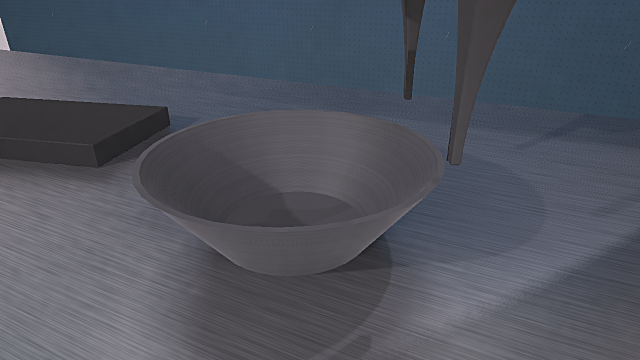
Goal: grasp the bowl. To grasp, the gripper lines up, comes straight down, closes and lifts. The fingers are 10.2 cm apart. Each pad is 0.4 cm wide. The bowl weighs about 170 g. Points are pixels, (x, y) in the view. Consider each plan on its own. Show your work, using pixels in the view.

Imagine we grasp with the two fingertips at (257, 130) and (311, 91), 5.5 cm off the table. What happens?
Way in: clear.
Between the pads: nothing. They close 0.4 cm short of it.
Answer: The fingers miss it, and close on air.

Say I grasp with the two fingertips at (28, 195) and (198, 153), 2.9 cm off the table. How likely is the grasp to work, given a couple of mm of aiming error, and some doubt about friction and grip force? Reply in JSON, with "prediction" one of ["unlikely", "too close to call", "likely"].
Way in: a finger hits the bowl at (203, 122).
Answer: {"prediction": "unlikely"}
